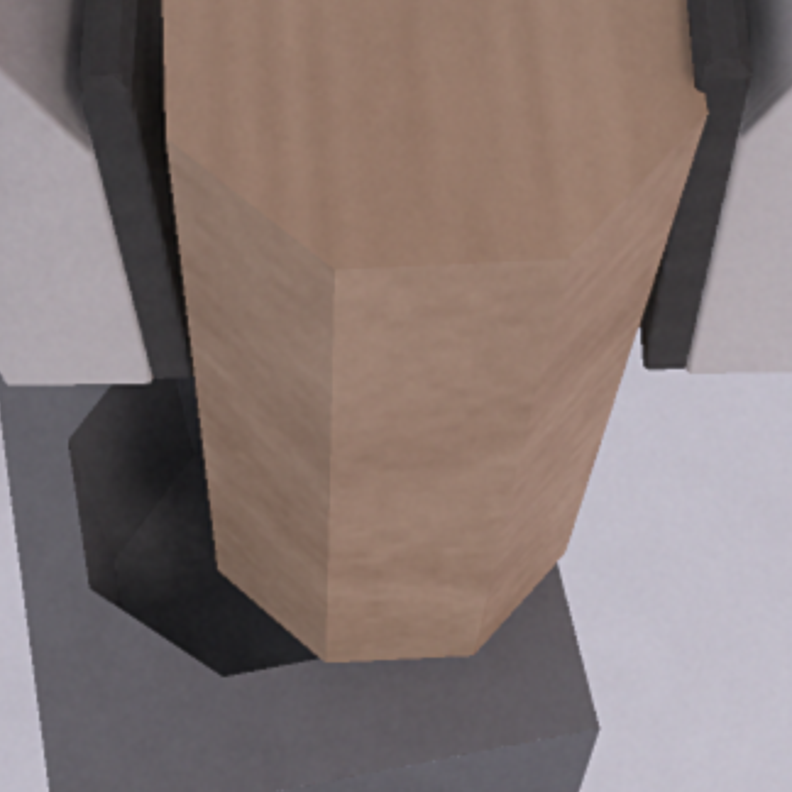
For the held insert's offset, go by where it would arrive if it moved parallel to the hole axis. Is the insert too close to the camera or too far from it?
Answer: Too close
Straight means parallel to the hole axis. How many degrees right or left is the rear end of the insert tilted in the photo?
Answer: 3° right.
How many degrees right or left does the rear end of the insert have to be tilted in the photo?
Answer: 3° left.
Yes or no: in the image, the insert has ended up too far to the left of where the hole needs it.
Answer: No
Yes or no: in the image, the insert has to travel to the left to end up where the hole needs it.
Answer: Yes
